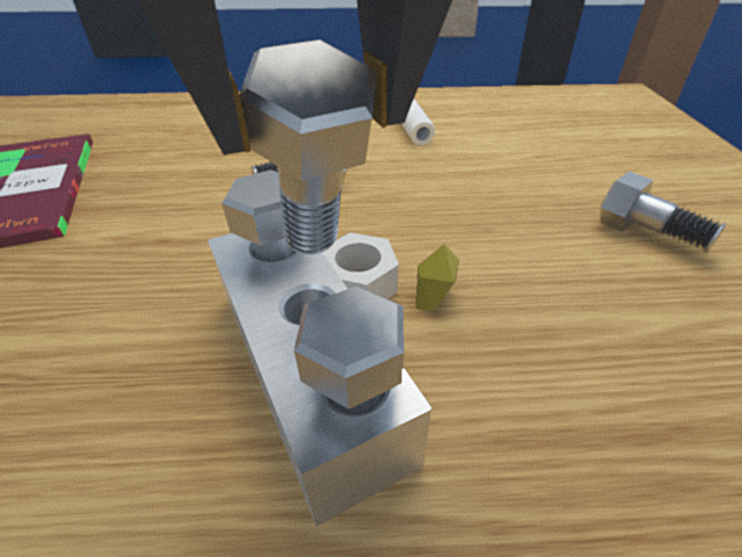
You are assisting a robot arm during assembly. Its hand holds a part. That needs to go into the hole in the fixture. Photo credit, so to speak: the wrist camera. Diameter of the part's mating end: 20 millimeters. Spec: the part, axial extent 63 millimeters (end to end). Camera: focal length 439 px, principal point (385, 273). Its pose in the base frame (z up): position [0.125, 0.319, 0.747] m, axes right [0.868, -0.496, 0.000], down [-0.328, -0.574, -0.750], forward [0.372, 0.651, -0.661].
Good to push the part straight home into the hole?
Not yet. Swing the part's tail end 5 degrees to the left and 18 degrees away from the viewer, pivoting on its tip. Move the part 4.5 mm to the left and 2.1 mm toward the viewer. Then slide it straight in.

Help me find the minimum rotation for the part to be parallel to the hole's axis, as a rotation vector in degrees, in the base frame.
[-19, 1, 0]

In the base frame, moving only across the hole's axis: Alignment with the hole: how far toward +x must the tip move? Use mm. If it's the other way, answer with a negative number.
-5.0

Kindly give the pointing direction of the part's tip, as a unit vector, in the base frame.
[0.01, 0.32, -0.95]

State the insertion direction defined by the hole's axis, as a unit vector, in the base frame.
[0.00, 0.00, -1.00]
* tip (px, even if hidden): (310, 233)
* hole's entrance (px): (308, 303)
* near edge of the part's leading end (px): (313, 254)
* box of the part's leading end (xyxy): [284, 213, 335, 254]
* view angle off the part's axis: 37 degrees
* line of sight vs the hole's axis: 45 degrees
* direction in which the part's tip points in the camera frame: [-0.15, 0.52, 0.84]
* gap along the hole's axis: 32.9 mm
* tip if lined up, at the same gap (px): (298, 238)
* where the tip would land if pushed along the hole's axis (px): (319, 298)
